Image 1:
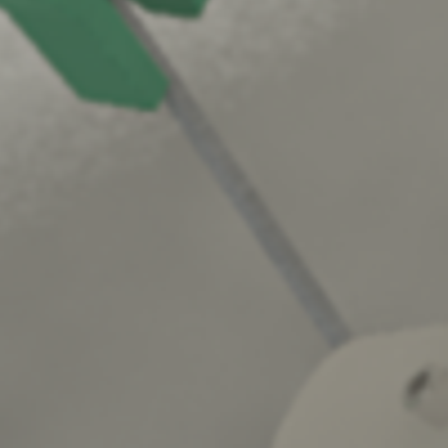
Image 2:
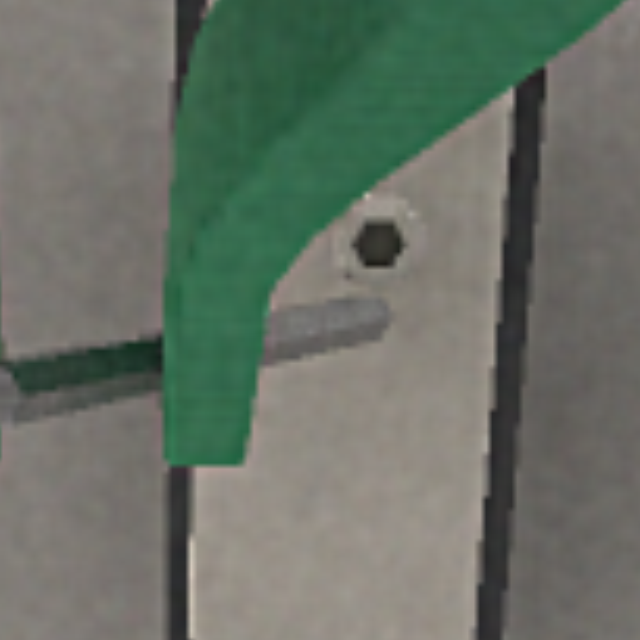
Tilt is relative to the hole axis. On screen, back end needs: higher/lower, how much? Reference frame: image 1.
Lower, 17°
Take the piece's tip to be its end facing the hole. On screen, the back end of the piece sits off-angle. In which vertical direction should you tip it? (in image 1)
Down
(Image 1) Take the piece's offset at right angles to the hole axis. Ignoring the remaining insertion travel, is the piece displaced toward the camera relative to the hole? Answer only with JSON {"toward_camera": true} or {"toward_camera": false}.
{"toward_camera": false}
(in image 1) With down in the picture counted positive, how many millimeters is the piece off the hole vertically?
1.6 mm
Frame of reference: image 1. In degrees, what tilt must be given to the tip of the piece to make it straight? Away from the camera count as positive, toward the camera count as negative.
+8°
